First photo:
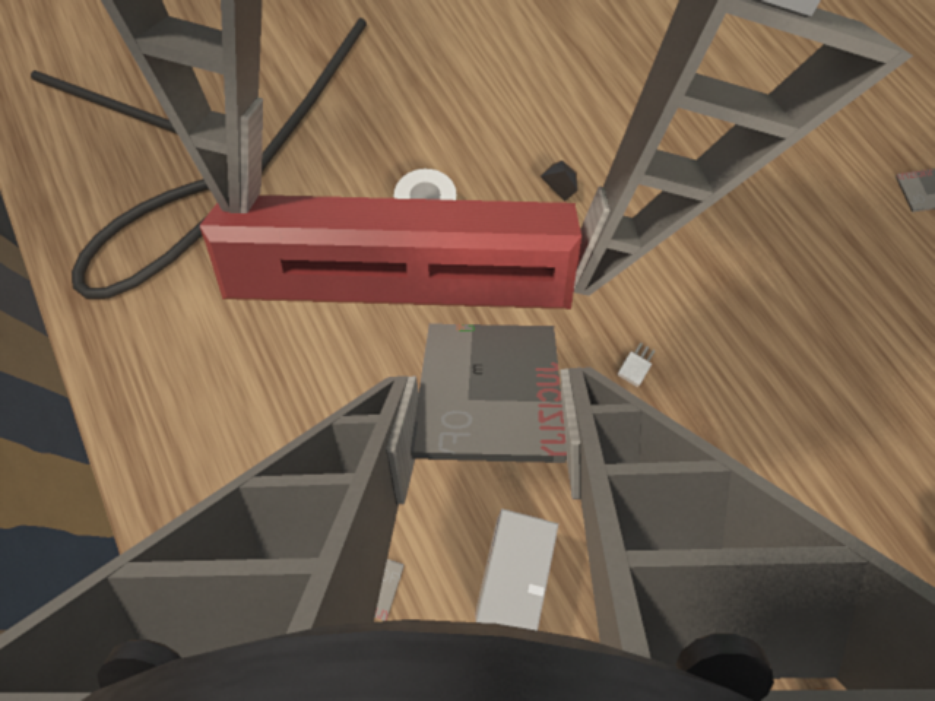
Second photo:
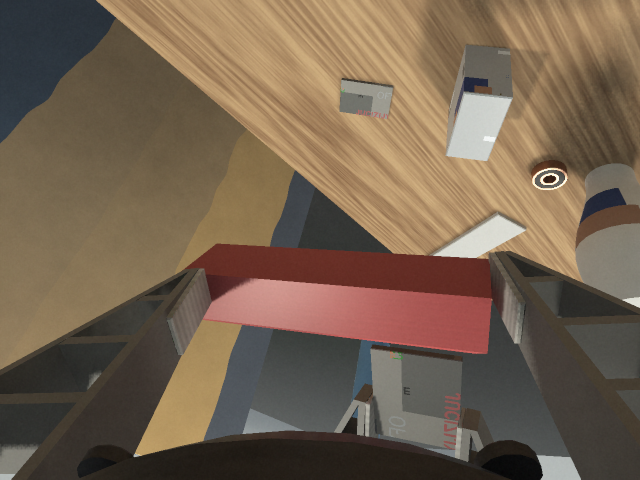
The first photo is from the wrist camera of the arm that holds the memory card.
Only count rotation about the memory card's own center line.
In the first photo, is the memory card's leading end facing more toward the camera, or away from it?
away

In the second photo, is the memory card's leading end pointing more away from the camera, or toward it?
toward

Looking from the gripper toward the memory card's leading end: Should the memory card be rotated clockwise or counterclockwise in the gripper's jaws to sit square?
counterclockwise
